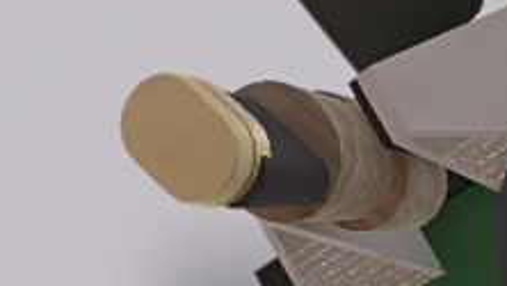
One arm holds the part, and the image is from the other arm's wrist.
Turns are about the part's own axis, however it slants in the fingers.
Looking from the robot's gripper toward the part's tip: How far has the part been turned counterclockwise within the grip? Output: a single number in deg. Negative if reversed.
-19
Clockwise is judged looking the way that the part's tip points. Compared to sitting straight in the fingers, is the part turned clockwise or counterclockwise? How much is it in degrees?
clockwise, 19°
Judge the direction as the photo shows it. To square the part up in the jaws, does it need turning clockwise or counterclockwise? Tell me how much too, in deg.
clockwise, 19°
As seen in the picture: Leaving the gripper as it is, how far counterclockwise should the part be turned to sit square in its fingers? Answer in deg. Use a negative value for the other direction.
-19
